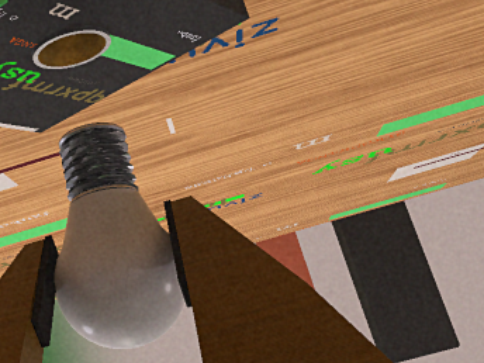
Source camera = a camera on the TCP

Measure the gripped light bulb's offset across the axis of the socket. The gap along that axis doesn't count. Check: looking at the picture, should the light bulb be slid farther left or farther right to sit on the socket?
Farther right
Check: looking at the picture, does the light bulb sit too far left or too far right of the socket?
Too far left
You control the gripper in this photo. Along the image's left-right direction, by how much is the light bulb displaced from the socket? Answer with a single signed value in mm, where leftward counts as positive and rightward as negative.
+1 mm
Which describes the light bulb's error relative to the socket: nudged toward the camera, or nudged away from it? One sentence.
It's nudged toward the camera.
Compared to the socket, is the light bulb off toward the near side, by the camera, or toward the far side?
Toward the near side, 3 mm.
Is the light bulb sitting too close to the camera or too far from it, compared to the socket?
Too close
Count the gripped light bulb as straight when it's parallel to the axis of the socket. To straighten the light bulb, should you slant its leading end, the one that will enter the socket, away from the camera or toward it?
toward
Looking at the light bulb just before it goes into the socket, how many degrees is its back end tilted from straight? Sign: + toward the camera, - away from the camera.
+5°
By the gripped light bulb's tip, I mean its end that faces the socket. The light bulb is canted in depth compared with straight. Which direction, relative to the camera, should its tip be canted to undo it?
Toward the camera
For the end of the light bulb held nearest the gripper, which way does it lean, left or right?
left
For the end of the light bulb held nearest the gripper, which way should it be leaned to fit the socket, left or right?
right
